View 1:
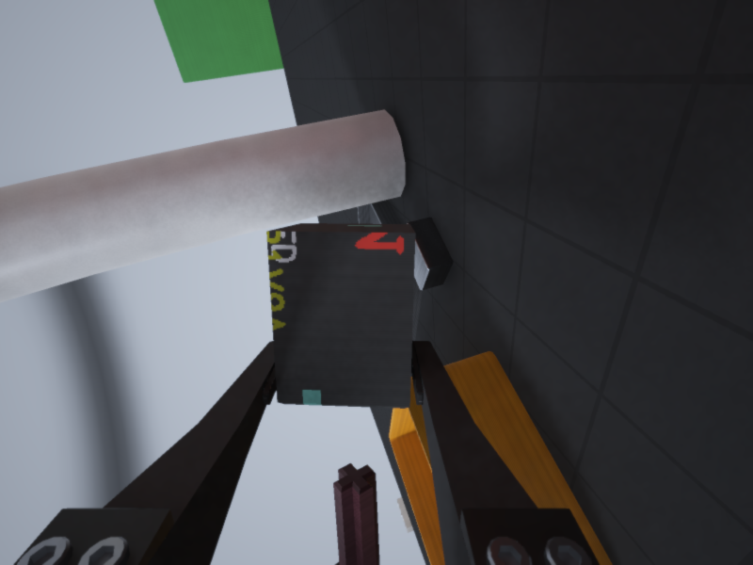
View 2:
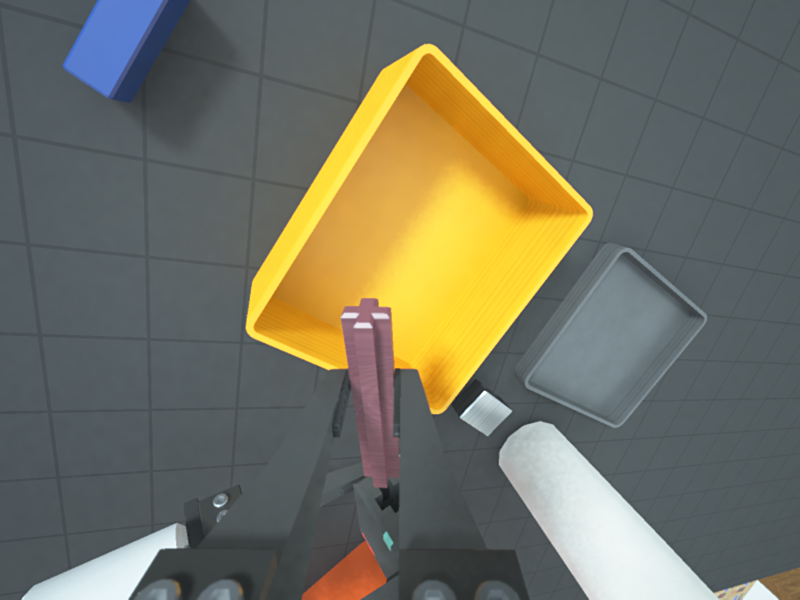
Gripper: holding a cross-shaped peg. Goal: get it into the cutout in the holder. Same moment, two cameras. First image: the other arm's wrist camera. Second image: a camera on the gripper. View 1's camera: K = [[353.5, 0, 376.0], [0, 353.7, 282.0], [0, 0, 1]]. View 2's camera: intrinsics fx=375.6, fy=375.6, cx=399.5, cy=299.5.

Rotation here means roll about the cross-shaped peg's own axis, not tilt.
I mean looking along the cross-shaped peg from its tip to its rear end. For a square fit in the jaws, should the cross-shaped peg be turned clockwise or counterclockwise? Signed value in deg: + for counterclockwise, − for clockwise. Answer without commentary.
-4
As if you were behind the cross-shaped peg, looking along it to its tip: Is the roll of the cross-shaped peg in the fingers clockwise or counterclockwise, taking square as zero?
clockwise
